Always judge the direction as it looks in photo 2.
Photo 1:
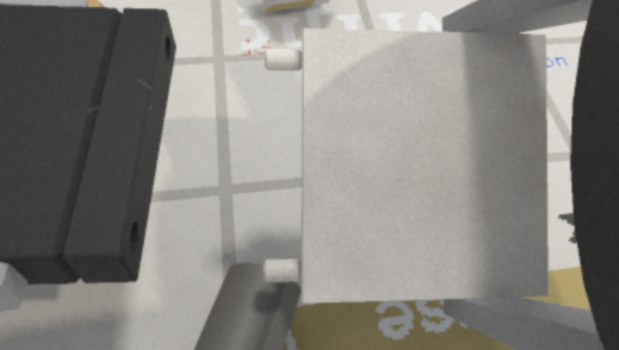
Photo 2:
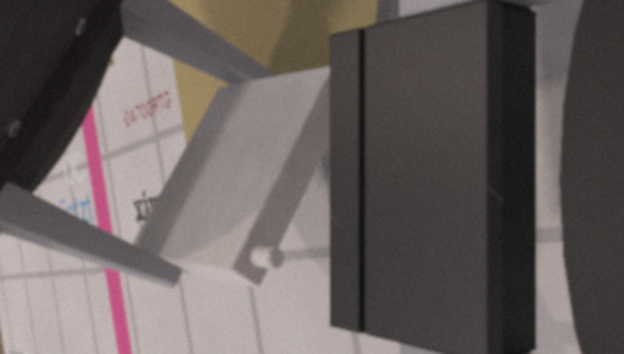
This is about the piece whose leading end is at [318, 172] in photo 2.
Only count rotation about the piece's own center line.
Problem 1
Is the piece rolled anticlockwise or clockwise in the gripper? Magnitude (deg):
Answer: 0°

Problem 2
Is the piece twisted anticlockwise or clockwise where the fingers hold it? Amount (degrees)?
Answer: 0°
